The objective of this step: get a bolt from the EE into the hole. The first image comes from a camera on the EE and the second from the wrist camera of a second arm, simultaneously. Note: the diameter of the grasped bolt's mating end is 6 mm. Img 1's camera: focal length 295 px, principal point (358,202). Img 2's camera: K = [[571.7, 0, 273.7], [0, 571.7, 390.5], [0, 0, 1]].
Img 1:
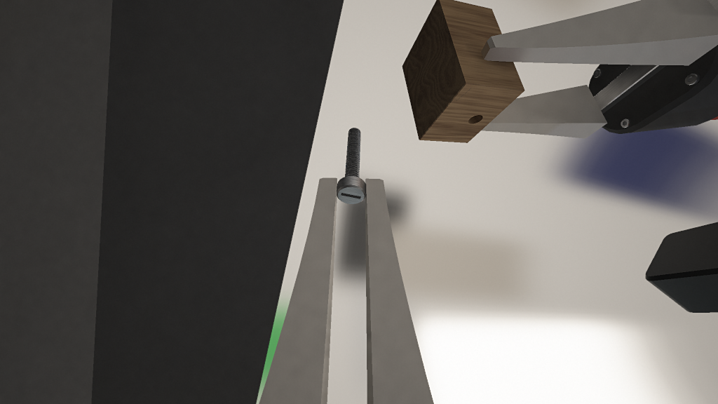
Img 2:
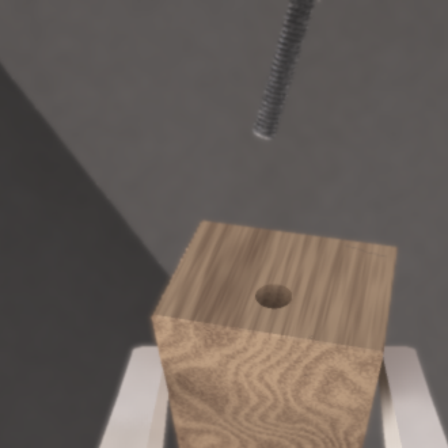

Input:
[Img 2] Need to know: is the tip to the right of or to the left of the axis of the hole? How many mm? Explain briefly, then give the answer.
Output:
Tip at (263,134), hole at (273,296)
Gap along the axis ≈ 1.1 mm
Pushed straight in, it lands at (263,139)
Its miss has a component of 10.0 px to the left
Scale that way ≈ 4.65 px/mm
Offset = 10.0 / 4.65 = 2.2 mm
Final answer: left, 2.2 mm
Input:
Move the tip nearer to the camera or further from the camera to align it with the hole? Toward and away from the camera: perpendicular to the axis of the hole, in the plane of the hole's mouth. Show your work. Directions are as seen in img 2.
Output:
Img 2: tip at (263,134), hole at (273,296)
Img 1: tip at (354,132), hole at (475,119)
Let g be the gap along the axis, d the offset away from img 2's camera, and s the offset to the right in img 2
s ≈ -2.1 mm
In img 2 it looks 39.1 mm out along the axis: 0.76 g + 0.65 d + 0.01 s = 39.1
In img 1 it looks -14.3 mm out along the axis: 0.86 g - 0.27 d - 0.43 s = -14.3
Solving: g = 0.9 mm, d = 59.1 mm
Final answer: nearer
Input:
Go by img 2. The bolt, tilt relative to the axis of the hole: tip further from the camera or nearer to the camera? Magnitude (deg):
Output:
nearer, 10°
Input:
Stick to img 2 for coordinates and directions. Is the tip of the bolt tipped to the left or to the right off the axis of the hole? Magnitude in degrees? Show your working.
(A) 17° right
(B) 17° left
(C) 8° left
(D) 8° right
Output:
Tip at (263,134)
20 mm back along its center line: (289,45)
If it were straight, that would be at (263,45)
The difference has a component of 26.5 px to the right
At about 4.5 px/mm, that's 26.5 / 4.5 = 5.9 mm
Its tail end leans asin(5.9 / 20) = 17° that way, so its tip points to the left
Final answer: B
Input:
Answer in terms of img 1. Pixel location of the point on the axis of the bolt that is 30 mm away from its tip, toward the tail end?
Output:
(351,179)
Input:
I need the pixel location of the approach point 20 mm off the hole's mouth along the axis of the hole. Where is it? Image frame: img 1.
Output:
(487,155)
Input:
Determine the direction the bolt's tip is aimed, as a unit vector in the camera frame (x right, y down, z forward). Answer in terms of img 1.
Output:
[0.03, -0.78, 0.62]
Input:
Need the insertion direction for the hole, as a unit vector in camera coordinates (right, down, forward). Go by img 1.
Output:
[-0.12, -0.93, 0.35]
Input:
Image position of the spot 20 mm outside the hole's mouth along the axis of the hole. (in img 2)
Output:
(274,197)
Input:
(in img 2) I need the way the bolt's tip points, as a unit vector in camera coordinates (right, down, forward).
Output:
[-0.30, 0.73, 0.62]
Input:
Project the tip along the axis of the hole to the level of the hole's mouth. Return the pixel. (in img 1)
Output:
(354,130)
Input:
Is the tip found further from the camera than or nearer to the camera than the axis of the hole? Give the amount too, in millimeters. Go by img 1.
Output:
nearer, 19.0 mm
